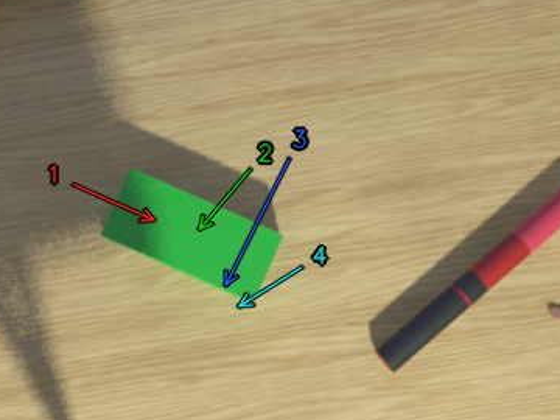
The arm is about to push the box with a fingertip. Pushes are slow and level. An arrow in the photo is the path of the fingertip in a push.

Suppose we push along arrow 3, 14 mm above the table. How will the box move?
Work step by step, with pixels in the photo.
The push goes from (289, 158) to (226, 284).
In the photo, it goes mostly down.
The center of mass is at (192, 237).
The push's line passes right of the center of mass.
Pushing down, right of the center of mass, turns it clockwise.
Answer: It slides, and turns clockwise by about 45° (seen from above).
